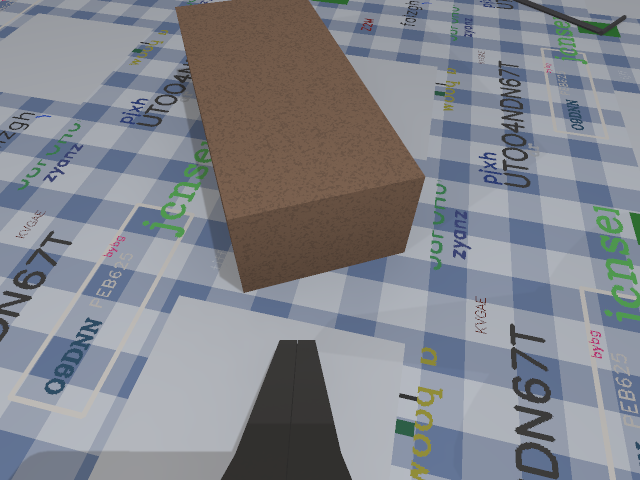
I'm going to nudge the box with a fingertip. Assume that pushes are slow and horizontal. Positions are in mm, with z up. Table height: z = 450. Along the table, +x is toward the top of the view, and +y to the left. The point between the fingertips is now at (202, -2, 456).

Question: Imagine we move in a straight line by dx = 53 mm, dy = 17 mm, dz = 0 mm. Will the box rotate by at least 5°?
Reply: Yes

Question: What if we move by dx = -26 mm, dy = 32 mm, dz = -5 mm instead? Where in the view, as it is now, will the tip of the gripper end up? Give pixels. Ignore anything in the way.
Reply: (174, 448)

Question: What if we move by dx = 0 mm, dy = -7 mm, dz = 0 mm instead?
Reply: (320, 348)
